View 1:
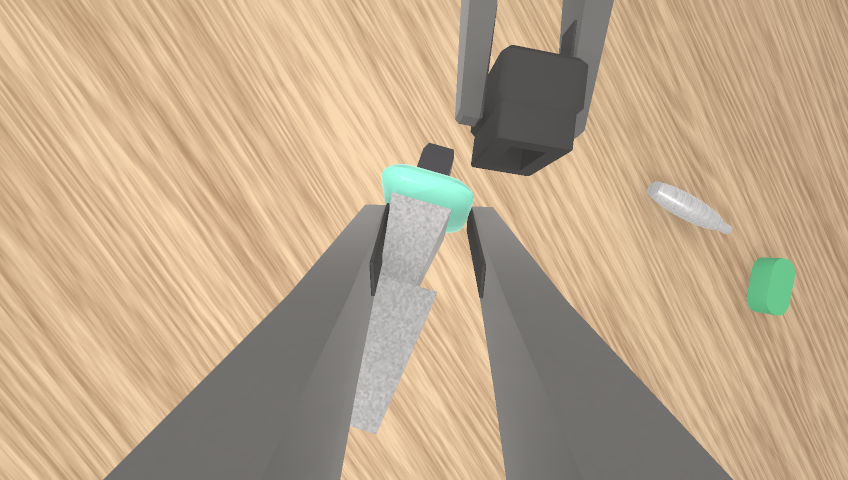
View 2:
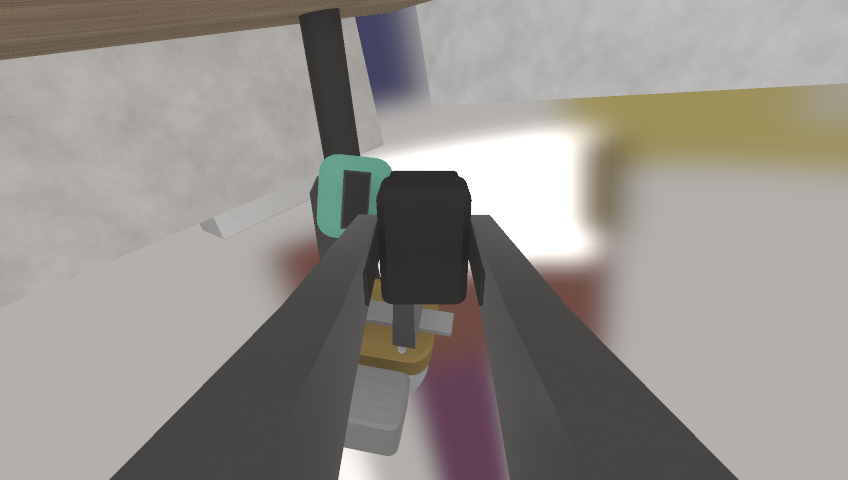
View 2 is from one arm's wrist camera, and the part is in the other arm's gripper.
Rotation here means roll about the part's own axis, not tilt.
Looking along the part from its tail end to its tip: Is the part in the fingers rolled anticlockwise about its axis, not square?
no
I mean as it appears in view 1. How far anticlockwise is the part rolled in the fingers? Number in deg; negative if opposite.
-2
